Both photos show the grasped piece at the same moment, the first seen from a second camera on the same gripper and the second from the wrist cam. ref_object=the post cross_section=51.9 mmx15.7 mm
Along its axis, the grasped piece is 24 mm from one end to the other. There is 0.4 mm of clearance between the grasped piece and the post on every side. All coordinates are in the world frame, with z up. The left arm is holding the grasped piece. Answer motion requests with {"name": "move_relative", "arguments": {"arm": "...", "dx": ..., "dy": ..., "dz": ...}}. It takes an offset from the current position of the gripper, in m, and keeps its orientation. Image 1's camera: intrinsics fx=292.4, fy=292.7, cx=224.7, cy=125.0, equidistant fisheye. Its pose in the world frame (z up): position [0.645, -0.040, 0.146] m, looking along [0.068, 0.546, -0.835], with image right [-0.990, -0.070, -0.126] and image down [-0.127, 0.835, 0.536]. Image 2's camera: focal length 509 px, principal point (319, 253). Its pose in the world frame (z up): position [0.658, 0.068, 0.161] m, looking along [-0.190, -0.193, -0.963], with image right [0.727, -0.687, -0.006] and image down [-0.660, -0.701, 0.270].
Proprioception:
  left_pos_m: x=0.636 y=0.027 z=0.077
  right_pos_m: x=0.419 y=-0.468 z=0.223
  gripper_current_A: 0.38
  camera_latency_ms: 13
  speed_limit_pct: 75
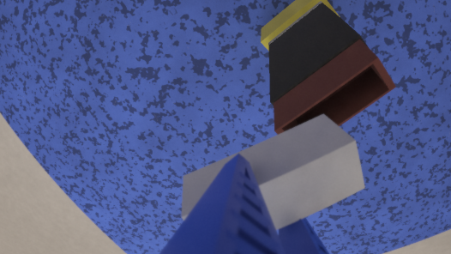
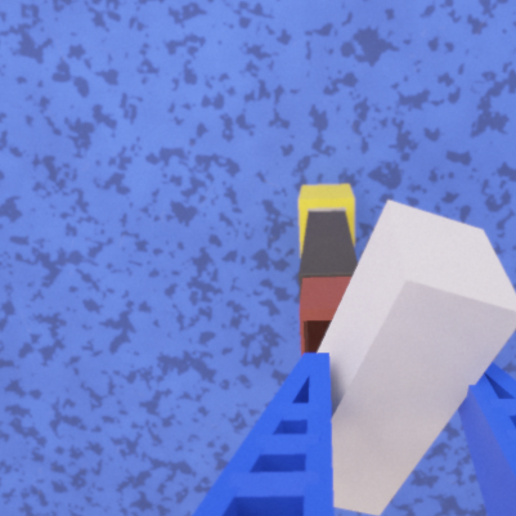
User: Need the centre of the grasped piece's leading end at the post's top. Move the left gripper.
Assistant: {"name": "move_relative", "arguments": {"arm": "left", "dx": -0.027, "dy": -0.016, "dz": -0.021}}
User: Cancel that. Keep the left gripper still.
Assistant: {"name": "move_relative", "arguments": {"arm": "left", "dx": 0.000, "dy": 0.000, "dz": 0.000}}
